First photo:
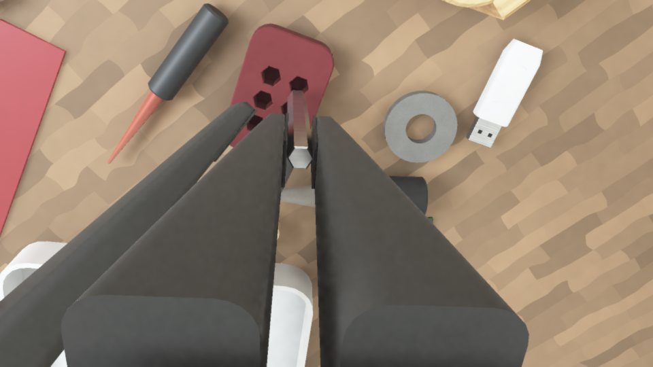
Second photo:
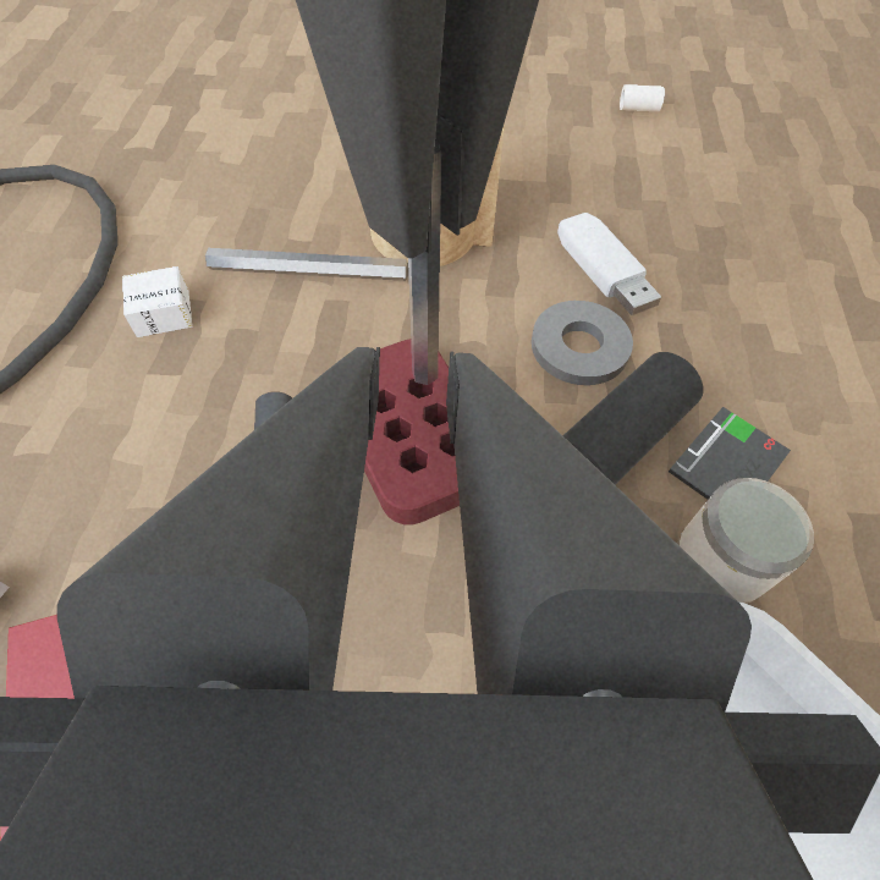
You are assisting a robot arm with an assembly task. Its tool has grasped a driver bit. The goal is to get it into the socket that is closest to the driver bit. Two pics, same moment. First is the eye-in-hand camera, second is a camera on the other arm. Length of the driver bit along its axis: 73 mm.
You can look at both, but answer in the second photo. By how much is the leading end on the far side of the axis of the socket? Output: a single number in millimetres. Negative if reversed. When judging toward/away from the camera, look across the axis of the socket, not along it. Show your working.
The second photo: leading end at (425, 375), socket at (420, 386)
The first photo: leading end at (296, 98), socket at (299, 86)
Let g be the gap along the axis, d the offset away from the second photo's camera, and s the offset to the right in the second photo
s ≈ 1.4 mm
In the second photo it looks 3.0 mm out along the axis: 0.6 g + 0.8 d = 3.0
In the first photo it looks 4.9 mm out along the axis: 0.24 g - 0.72 d + 0.66 s = 4.9
Solving: g = 8.6 mm, d = -2.7 mm
So: -2.7
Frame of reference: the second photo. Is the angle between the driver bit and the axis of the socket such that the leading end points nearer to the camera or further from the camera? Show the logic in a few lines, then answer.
If it were straight, the driver bit would be seen about 37° from end-on
It's seen about 40° from end-on
Its back end leans 40 - 37 = 3° further from the camera, so its leading end points nearer to the camera
So: Nearer
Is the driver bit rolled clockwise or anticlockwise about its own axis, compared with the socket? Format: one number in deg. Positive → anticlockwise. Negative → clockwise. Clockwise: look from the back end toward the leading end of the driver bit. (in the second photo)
17
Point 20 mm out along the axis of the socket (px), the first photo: (298, 98)
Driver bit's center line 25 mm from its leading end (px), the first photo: (297, 114)
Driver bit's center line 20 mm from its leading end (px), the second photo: (424, 328)
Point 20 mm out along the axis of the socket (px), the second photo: (419, 344)
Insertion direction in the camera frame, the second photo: [-0.02, 0.53, 0.85]
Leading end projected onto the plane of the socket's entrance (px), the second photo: (425, 393)
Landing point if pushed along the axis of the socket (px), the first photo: (297, 92)
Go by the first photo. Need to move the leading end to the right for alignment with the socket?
Yes
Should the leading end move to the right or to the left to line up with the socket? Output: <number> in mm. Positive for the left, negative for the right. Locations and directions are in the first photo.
-0.9
